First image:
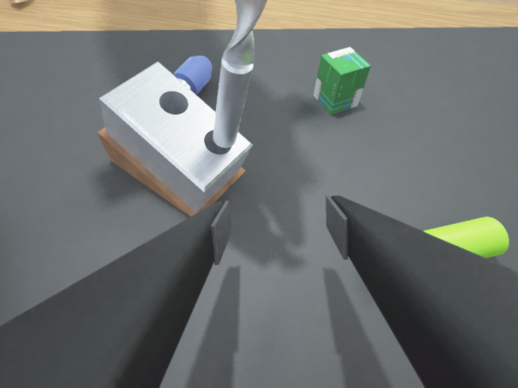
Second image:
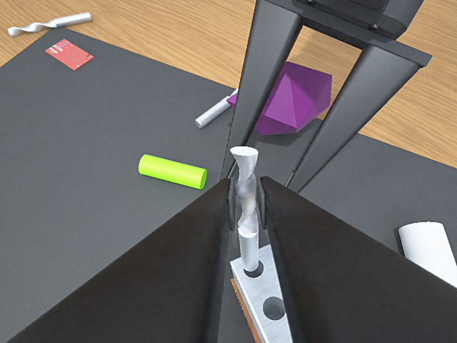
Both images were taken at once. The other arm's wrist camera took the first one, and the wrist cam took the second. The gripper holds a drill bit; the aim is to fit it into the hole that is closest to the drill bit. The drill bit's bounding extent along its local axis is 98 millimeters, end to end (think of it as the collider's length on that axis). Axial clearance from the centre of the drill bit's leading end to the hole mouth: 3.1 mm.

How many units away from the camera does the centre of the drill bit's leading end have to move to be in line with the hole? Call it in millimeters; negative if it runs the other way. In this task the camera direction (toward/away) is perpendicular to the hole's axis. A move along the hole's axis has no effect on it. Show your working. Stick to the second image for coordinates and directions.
The second image: leading end at [250, 263], hole at [253, 268]
The first image: leading end at [224, 139], hole at [218, 141]
Let g be the gap along the axis, d the offset away from the second image's camera, and s the offset to the right in the second image
s ≈ -1.6 mm
In the second image it looks 2.7 mm out along the axis: 0.48 g + 0.88 d + 0.01 s = 2.7
In the first image it looks 2.0 mm out along the axis: 0.54 g - 0.54 d - 0.64 s = 2.0
Solving: g = 3.2 mm, d = 1.4 mm
=> -1.4
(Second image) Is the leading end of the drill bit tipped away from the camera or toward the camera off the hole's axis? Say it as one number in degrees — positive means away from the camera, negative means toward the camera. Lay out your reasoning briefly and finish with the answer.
Leading end at [250, 263]
50 mm back along its center line: [247, 221]
If it were straight, that would be at [241, 212]
The difference has a component of 8.9 px toward the camera
At about 1.6 px/mm, that's 8.9 / 1.6 = 5.6 mm
Its back end leans asin(5.6 / 50) = 6° that way, so its leading end points away from the camera
=> +6
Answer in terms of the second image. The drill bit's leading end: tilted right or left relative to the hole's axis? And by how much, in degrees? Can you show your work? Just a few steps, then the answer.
Leading end at [250, 263]
50 mm back along its center line: [247, 221]
If it were straight, that would be at [241, 212]
The difference has a component of 5.3 px right
At about 2.02 px/mm, that's 5.3 / 2.02 = 2.6 mm
Its back end leans asin(2.6 / 50) = 3° that way, so its leading end points left
=> left, 3°
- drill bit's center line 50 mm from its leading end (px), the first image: [240, 44]
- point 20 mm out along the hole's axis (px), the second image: [250, 250]
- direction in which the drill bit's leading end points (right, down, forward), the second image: [0.08, 0.67, 0.74]
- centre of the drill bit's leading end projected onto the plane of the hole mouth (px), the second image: [250, 266]
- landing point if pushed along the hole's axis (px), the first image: [222, 142]
